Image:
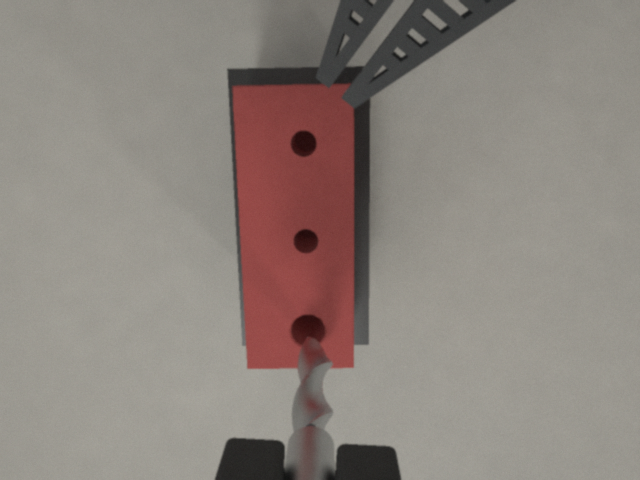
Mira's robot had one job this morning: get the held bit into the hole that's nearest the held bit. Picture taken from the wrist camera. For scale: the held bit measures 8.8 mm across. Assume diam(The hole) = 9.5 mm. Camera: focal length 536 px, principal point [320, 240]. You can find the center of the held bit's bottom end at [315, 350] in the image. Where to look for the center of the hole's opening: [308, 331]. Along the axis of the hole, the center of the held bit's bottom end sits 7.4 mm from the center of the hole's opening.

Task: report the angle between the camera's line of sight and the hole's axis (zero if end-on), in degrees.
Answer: 23.3

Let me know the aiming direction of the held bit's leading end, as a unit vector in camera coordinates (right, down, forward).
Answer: [0.02, -0.23, 0.97]

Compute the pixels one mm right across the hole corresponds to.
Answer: 3.6

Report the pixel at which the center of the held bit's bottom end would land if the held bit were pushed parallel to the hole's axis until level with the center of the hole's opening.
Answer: [316, 339]

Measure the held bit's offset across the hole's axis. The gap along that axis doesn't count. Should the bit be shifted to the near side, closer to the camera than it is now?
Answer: Yes

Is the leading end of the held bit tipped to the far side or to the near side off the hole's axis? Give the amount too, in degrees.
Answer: 0.0°

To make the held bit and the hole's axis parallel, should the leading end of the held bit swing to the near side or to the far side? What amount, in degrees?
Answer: 0.0°

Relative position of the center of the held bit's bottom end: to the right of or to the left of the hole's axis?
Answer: right

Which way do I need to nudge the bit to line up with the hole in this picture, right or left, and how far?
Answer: Left, 2.5 mm
